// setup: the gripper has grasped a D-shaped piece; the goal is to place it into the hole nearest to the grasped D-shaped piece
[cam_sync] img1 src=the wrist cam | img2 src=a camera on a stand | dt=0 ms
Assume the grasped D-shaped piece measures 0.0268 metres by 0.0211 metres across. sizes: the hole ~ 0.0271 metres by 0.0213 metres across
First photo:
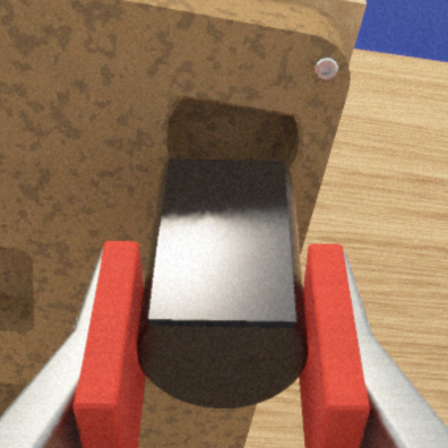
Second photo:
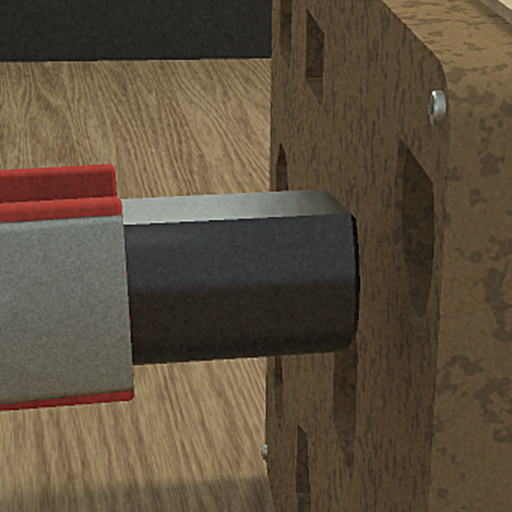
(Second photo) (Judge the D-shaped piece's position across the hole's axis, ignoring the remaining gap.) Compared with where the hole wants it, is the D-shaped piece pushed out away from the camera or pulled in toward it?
Pushed out
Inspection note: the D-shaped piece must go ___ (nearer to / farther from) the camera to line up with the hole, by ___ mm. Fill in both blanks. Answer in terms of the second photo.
Nearer to, 1.8 mm
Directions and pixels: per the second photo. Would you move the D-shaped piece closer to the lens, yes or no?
Yes
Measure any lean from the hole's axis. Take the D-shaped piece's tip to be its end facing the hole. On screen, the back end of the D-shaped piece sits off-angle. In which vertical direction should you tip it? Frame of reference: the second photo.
Up
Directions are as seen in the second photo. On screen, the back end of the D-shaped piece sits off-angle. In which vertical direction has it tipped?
Down
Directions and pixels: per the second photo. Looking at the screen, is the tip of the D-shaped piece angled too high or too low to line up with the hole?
Too high
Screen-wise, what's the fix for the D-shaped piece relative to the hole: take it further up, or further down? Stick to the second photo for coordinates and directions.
Take it further up on the screen.
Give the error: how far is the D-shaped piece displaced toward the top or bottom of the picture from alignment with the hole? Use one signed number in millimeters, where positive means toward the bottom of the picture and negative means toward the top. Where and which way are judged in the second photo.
+4.7 mm
